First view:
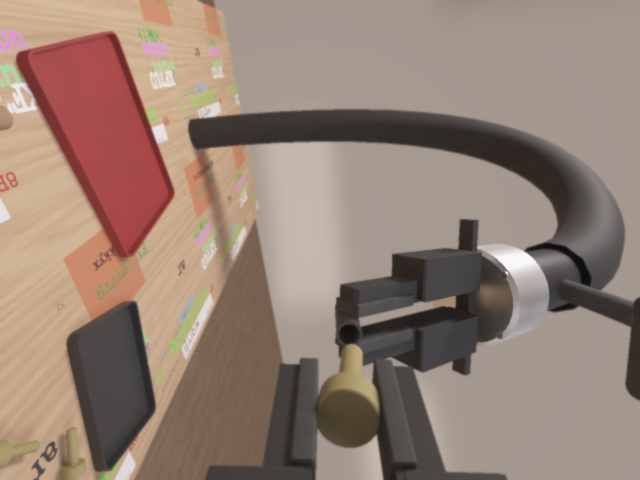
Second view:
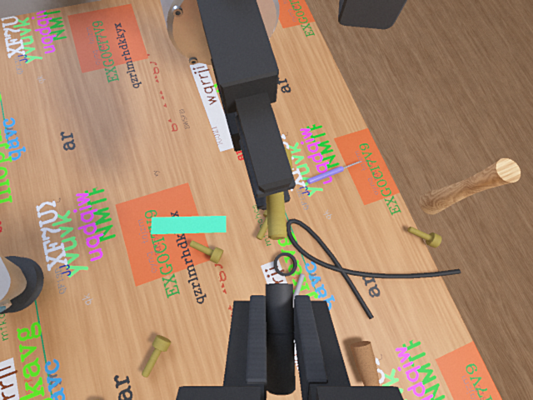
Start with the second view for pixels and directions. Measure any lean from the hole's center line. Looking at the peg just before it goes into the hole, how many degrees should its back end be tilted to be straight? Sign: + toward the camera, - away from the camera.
+5.3°
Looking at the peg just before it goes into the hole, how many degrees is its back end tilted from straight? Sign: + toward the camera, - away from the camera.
-5.3°
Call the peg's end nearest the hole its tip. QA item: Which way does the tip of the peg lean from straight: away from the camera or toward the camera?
The tip leans 5.3° toward the camera.
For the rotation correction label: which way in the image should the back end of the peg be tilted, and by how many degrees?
Right, 3.1°
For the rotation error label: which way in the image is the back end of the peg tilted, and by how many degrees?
Left, 3.1°
